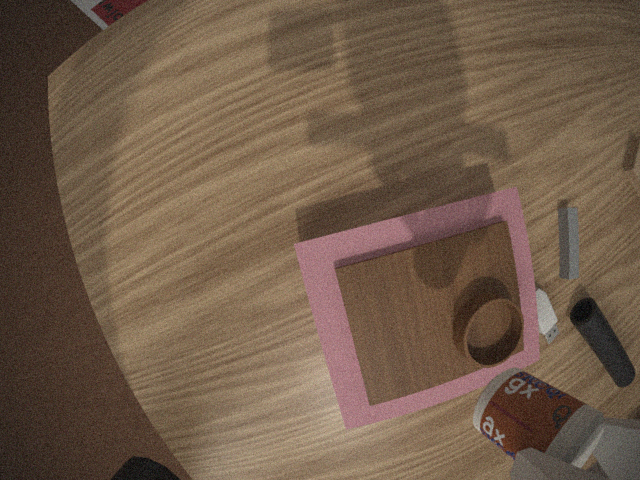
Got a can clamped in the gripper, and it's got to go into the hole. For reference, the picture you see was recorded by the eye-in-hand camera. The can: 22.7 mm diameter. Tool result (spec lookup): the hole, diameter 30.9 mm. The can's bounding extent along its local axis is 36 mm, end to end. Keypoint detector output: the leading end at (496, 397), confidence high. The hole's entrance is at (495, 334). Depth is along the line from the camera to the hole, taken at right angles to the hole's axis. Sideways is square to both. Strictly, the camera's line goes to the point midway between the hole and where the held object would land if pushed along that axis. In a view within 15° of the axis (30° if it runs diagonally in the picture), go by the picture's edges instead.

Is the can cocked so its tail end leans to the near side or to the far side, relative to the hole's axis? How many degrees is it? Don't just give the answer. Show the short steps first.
If it were straight, the can would be seen about 44° from end-on
It's seen about 60° from end-on
Its tail end leans 60 - 44 = 16° to the far side, so its leading end points to the near side
Answer: 16 deg to the far side
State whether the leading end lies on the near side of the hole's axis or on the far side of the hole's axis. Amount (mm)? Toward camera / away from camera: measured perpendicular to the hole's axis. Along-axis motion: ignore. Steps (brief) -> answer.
Leading end at (496, 397), hole at (495, 334)
Gap along the axis ≈ 44.2 mm
Pushed straight in, it lands at (447, 350)
Its miss has a component of 30.2 px to the near side
Scale that way ≈ 1.74 px/mm
Offset = 30.2 / 1.74 = 17.4 mm
Answer: 17.4 mm to the near side
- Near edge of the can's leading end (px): (483, 389)
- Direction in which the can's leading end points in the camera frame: [-0.26, -0.09, 0.96]
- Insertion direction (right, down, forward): [0.02, -0.02, 1.00]
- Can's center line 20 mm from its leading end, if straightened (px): (529, 430)
